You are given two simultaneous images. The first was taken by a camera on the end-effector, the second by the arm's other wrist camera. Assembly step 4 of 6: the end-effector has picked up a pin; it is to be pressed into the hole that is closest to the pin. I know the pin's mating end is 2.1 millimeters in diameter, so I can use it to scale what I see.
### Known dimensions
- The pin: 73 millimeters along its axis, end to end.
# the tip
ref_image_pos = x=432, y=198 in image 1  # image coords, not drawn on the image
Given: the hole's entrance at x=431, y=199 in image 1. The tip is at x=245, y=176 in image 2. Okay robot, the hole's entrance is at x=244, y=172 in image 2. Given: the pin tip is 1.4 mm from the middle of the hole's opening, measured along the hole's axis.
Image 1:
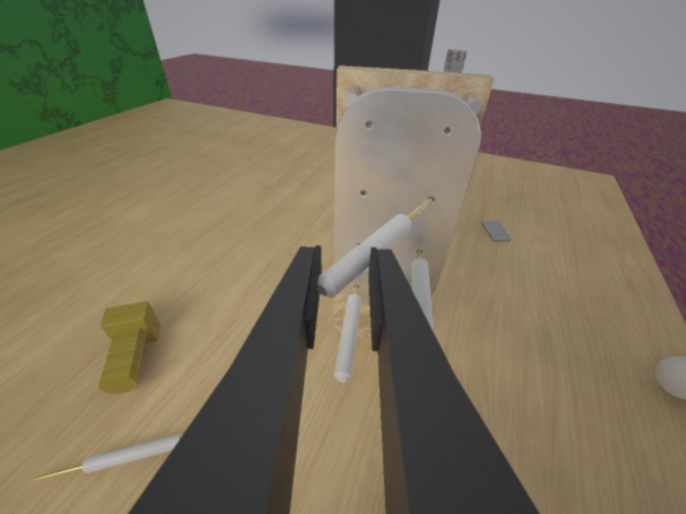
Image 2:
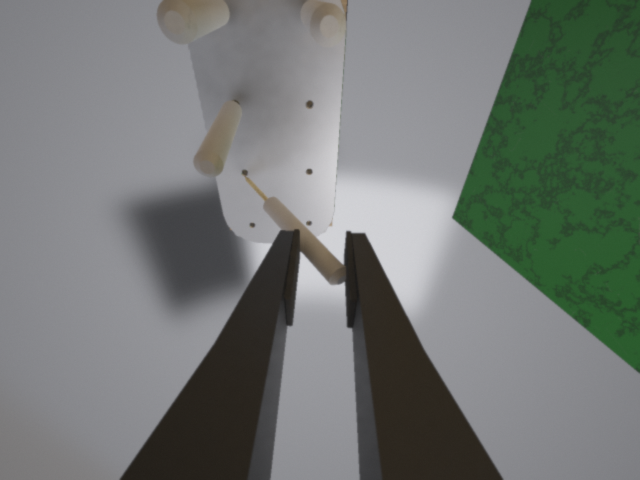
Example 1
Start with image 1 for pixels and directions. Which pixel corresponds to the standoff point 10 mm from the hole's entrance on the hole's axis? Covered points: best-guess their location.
x=432, y=212

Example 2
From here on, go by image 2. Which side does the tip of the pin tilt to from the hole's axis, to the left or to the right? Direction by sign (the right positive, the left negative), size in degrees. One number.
-28.3

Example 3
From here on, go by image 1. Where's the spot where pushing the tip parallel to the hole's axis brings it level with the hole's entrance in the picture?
x=431, y=197

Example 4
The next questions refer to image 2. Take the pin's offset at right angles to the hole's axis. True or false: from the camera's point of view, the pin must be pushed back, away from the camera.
False

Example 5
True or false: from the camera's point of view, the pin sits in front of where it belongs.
False

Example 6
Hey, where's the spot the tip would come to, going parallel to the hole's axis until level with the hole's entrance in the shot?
x=245, y=175

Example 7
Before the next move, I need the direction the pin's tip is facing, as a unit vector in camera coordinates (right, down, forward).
[-0.56, -0.57, 0.60]

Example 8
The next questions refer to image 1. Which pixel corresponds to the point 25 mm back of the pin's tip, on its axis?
x=403, y=222

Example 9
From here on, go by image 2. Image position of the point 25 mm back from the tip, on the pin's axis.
x=270, y=203

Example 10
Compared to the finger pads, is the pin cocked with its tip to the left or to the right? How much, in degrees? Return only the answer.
35.7 degrees left
